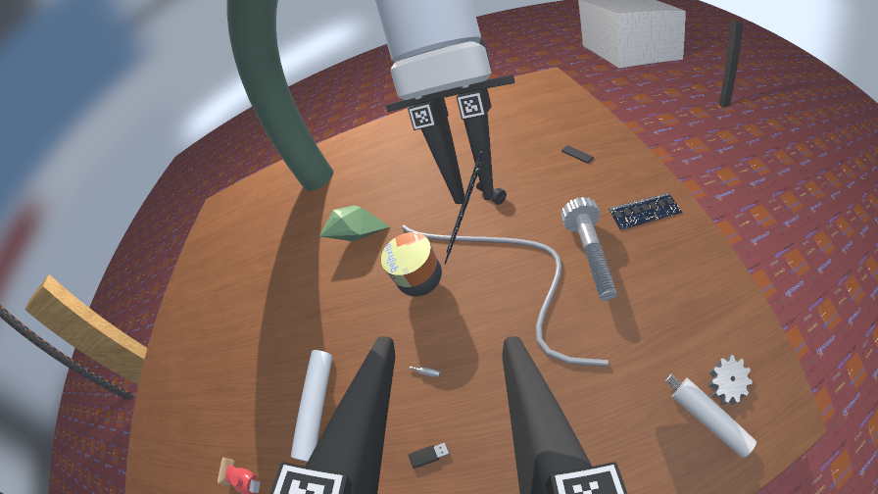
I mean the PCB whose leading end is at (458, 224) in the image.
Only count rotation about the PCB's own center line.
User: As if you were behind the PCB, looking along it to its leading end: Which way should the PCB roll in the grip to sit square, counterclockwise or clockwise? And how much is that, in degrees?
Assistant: 29.8 degrees clockwise

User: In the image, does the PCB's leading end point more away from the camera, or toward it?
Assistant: toward

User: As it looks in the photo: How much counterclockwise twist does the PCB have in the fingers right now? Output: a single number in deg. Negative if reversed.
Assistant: -29.8
